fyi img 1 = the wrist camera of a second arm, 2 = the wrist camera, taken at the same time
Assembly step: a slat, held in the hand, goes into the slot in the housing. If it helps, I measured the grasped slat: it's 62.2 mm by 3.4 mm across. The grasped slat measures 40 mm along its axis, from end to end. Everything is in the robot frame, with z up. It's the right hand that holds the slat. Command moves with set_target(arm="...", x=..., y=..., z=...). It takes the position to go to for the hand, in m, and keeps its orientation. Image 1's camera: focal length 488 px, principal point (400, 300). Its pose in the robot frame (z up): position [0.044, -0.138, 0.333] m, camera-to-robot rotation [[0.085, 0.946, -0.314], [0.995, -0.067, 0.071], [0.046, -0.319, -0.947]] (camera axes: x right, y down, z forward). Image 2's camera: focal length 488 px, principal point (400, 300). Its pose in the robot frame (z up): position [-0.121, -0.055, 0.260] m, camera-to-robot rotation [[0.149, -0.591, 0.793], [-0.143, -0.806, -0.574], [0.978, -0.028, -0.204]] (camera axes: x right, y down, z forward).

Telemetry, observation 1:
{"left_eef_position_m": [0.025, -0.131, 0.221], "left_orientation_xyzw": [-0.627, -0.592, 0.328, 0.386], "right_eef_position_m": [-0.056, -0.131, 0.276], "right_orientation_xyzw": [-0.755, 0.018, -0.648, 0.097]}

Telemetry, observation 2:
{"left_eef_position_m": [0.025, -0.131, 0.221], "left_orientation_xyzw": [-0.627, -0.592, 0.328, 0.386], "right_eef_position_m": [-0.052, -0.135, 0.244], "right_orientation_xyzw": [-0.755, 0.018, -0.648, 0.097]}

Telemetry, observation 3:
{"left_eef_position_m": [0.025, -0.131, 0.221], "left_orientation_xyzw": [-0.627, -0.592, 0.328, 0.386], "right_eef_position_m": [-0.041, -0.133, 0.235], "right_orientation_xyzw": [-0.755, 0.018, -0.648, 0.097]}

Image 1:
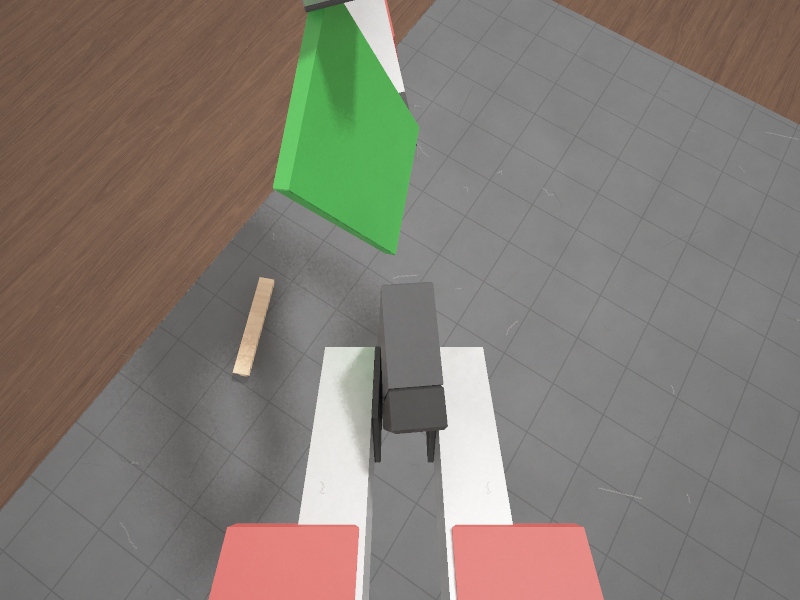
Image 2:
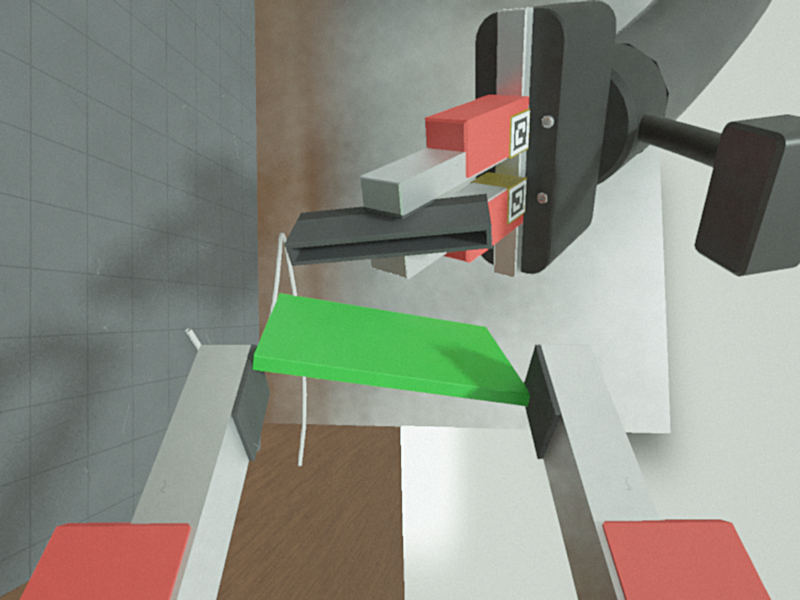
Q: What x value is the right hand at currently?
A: -0.041

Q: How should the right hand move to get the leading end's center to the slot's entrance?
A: set_target(arm="right", x=-0.017, y=-0.123, z=0.233)

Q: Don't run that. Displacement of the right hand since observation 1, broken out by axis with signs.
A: [0.015, -0.002, -0.041]
